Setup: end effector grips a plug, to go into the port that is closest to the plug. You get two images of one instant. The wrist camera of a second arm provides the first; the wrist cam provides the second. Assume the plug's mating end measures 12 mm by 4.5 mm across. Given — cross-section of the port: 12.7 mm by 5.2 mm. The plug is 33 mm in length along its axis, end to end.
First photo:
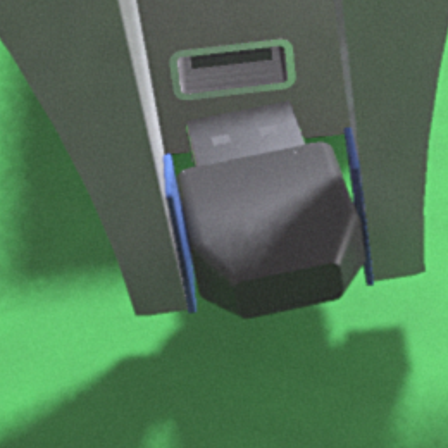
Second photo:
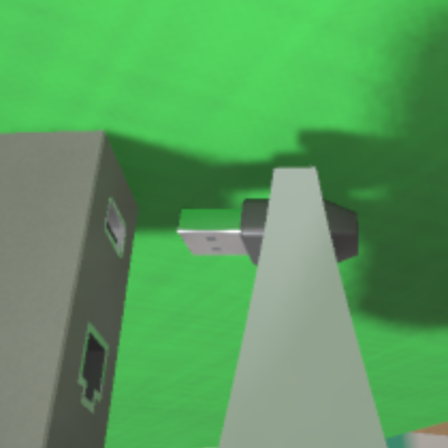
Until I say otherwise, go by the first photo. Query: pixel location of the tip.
(240, 127)
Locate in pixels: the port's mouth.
(232, 69)
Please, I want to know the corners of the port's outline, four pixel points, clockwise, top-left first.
(176, 57), (284, 44), (288, 81), (181, 94)
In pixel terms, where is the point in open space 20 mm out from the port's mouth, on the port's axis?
(244, 169)
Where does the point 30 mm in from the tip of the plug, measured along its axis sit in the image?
(285, 276)
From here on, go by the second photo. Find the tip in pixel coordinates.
(186, 231)
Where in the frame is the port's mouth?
(116, 228)
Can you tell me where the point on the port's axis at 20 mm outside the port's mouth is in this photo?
(220, 225)
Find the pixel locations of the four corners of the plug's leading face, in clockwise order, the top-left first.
(180, 207), (194, 232), (191, 254), (176, 231)
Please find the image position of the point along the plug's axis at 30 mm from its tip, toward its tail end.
(344, 234)
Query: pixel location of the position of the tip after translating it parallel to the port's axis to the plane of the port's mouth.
(115, 233)
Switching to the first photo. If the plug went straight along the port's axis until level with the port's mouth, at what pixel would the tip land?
(232, 61)
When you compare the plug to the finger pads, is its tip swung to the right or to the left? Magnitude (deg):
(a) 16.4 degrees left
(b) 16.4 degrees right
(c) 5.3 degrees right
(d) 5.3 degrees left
d
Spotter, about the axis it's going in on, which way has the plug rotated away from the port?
Counterclockwise
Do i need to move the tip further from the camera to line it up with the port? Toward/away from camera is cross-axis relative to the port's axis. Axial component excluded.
Yes
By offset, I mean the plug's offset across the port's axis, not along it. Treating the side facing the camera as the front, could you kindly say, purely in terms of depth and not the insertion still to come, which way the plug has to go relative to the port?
Toward the back
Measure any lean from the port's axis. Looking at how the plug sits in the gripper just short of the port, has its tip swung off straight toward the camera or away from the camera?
Its tip has swung 4.6° away from the camera.
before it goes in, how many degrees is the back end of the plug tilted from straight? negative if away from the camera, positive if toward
+4.6°
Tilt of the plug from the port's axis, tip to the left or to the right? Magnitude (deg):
Left, 5.1 degrees
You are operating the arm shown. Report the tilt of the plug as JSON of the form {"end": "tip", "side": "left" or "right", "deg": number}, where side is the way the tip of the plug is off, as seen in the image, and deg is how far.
{"end": "tip", "side": "left", "deg": 5.1}
